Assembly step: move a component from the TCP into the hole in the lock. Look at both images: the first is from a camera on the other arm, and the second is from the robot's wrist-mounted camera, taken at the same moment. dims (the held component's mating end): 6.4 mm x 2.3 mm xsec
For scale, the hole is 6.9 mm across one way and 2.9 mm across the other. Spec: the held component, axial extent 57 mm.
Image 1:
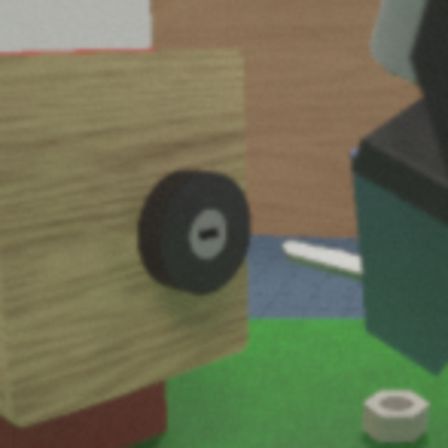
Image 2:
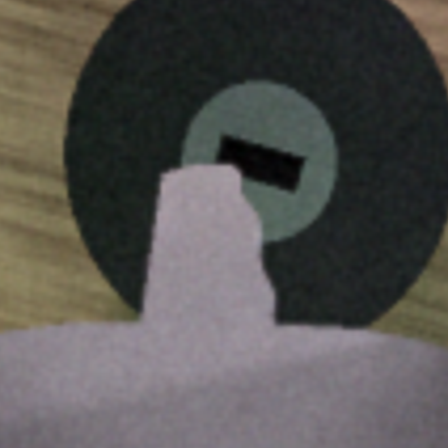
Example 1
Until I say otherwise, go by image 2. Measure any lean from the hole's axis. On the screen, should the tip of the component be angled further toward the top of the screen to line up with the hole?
No

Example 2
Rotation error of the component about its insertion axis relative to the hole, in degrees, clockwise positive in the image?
-14

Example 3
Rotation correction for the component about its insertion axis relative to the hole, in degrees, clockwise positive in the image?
+14

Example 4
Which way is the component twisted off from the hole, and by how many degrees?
Counterclockwise, 14°

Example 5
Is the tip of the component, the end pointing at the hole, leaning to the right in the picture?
No

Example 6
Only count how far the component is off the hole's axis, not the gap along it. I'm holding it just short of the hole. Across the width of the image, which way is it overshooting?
To the left.

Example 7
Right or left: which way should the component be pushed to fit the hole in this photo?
It should be pushed to the right.

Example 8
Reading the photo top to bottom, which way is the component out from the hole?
Toward the top
